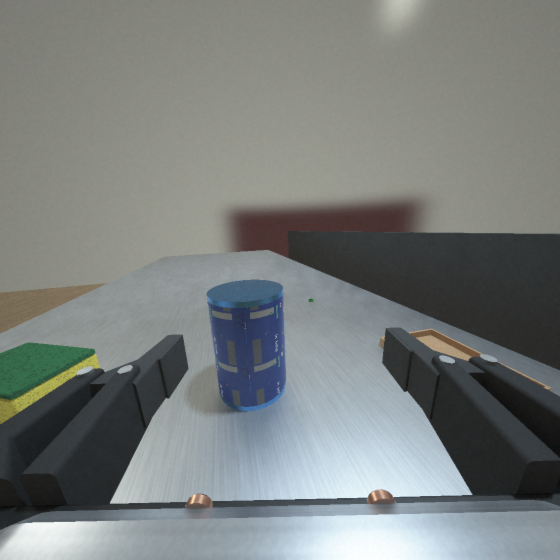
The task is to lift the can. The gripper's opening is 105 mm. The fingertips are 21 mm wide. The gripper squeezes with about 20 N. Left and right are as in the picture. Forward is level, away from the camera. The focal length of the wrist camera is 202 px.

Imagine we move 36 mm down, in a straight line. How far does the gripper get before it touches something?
All the way
